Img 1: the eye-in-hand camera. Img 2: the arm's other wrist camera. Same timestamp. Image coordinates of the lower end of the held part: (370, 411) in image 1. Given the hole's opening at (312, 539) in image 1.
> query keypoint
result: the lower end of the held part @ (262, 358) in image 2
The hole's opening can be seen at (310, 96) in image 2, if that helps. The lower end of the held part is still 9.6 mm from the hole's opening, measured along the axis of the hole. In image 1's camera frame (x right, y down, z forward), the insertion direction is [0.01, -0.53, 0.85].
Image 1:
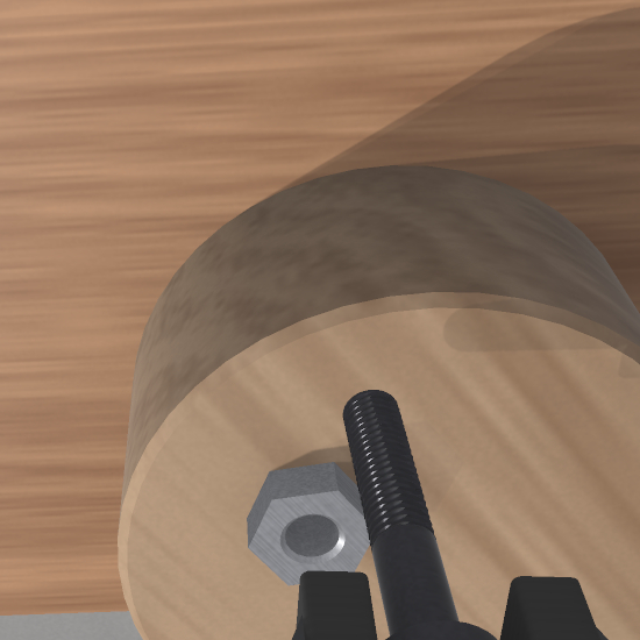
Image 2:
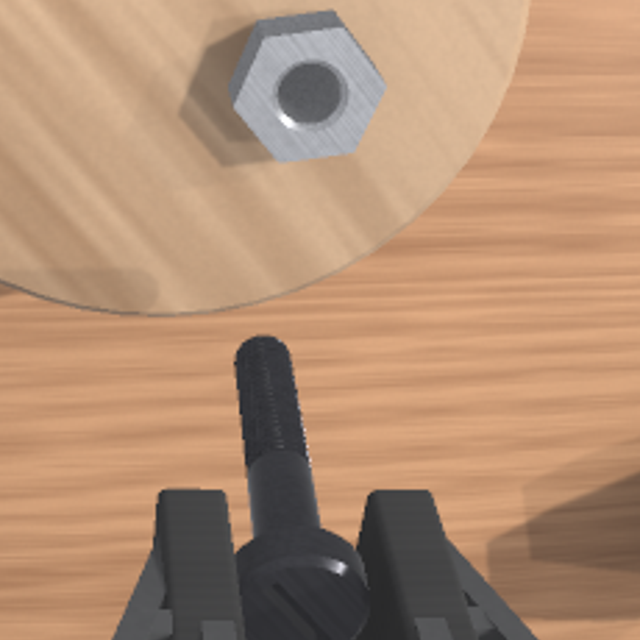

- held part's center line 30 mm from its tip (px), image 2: (288, 542)
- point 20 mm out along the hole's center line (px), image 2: (345, 180)
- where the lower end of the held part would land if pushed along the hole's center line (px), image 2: (252, 310)
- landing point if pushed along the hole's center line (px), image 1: (360, 363)

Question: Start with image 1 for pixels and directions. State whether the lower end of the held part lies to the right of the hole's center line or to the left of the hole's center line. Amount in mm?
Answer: right, 8.5 mm

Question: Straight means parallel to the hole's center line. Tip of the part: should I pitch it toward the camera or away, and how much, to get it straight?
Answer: Away, 3°

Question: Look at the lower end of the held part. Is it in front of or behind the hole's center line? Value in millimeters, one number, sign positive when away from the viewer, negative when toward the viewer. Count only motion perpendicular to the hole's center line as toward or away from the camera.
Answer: -23.9
